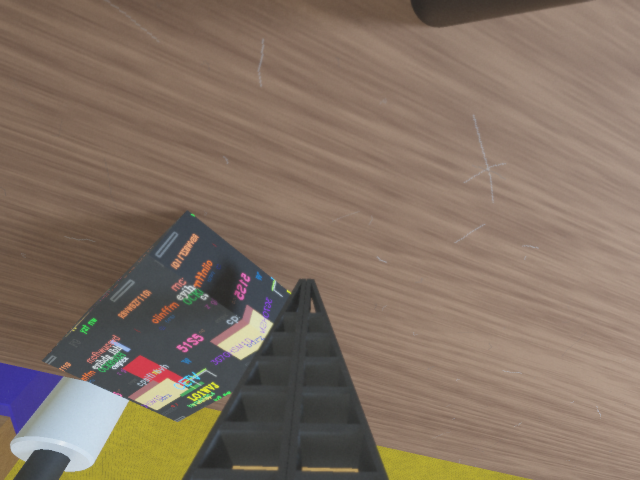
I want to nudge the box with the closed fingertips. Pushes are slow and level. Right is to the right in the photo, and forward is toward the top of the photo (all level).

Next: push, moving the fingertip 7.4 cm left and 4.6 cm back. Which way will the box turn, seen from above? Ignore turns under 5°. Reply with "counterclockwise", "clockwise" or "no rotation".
no rotation
